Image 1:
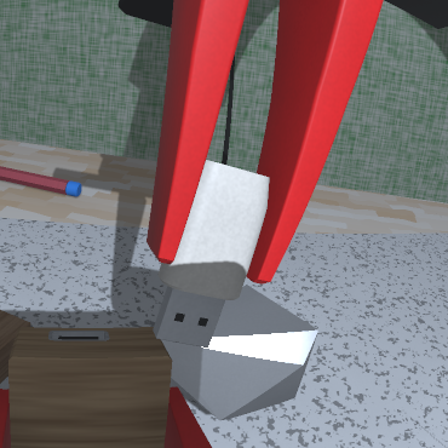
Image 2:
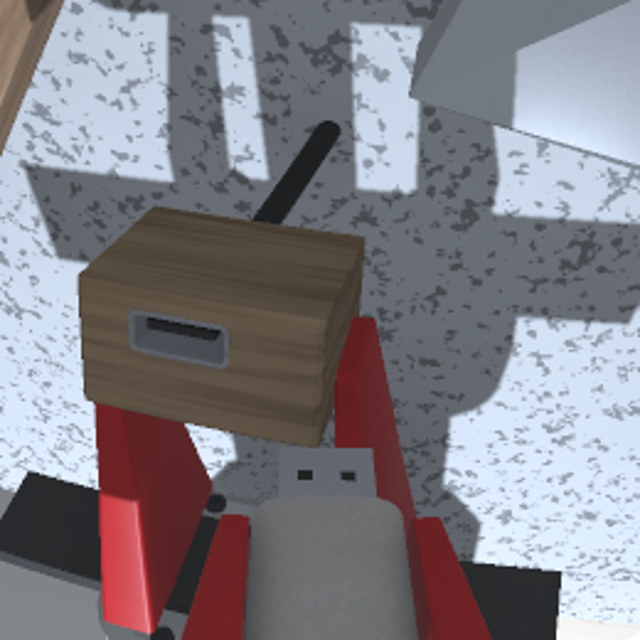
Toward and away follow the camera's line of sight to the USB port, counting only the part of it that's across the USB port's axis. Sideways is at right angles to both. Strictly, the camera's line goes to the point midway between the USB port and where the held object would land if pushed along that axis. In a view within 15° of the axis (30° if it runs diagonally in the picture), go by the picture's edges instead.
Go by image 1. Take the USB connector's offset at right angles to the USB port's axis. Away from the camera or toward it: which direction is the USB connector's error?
Toward the camera.
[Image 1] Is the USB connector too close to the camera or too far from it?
Too close
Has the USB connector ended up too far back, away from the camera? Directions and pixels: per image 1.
No
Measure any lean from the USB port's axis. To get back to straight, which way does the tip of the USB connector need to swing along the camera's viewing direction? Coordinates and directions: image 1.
Toward the camera
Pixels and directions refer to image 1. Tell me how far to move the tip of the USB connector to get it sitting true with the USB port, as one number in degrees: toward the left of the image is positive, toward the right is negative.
-15°
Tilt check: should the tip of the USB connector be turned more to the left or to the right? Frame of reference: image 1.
right
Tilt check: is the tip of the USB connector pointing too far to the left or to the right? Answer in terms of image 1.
left
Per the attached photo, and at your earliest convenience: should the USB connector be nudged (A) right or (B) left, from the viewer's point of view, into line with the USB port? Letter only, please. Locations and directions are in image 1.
B
